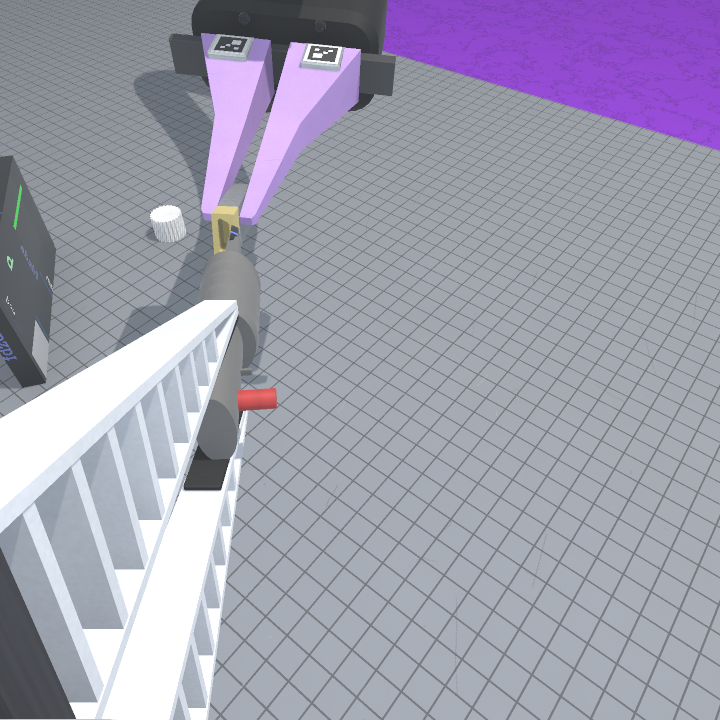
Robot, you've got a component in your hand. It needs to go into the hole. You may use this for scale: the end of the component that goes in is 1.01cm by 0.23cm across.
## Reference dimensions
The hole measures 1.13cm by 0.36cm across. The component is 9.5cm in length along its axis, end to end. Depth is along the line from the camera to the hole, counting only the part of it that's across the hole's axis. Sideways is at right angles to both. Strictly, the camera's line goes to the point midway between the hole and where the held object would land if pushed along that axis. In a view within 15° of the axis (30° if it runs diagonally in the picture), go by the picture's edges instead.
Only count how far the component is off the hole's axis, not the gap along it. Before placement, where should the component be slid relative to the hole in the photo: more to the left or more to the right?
It should be slid more to the left.

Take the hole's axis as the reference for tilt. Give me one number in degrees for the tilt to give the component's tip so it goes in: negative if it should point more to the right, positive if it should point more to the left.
-9°

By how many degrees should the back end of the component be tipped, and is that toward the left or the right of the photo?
9°, toward the left.

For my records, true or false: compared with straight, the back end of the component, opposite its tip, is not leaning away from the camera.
False
